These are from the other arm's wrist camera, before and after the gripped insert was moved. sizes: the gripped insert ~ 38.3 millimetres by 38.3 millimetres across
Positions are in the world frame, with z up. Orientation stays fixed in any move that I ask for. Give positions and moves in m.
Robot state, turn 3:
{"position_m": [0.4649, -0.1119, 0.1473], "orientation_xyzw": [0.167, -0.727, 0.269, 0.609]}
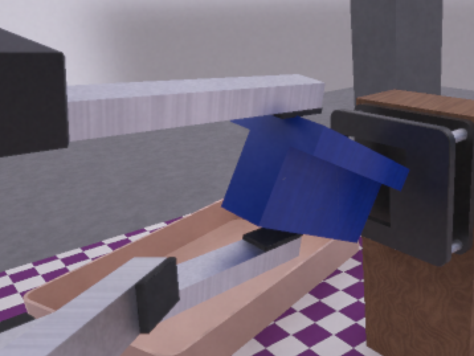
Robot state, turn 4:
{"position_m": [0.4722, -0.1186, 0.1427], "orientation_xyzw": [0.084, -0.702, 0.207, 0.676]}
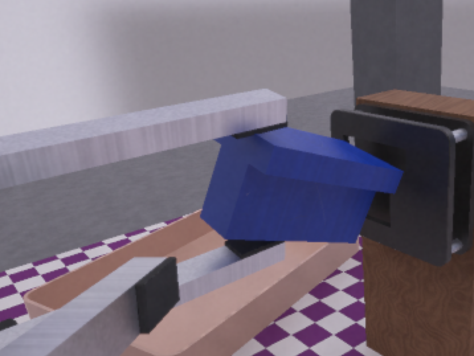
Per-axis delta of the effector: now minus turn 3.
[0.0073, -0.0067, -0.0046]
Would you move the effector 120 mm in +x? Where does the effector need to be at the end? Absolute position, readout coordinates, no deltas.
[0.5922, -0.1186, 0.1427]
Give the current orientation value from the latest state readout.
[0.084, -0.702, 0.207, 0.676]
